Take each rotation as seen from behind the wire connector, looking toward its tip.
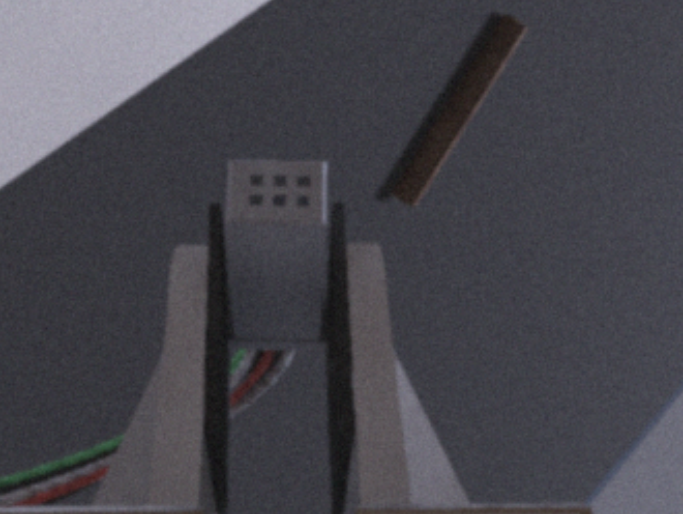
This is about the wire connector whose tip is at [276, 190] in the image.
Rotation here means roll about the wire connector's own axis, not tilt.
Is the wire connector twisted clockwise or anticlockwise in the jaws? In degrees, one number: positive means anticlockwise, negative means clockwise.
2
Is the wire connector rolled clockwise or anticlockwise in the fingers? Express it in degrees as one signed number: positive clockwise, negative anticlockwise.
-2
